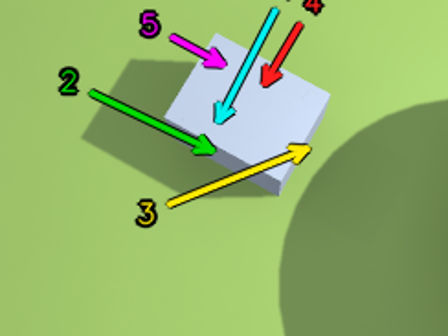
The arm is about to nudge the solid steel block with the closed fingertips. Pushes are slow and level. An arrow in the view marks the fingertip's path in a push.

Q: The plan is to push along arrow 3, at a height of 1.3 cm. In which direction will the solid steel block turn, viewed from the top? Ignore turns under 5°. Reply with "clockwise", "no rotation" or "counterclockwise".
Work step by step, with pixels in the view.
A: The push goes from (169, 204) to (306, 148).
In the view, it goes mostly right.
The center of mass is at (248, 117).
The push's line passes below the center of mass.
Pushing right, below the center of mass, turns it counterclockwise.
Answer: counterclockwise
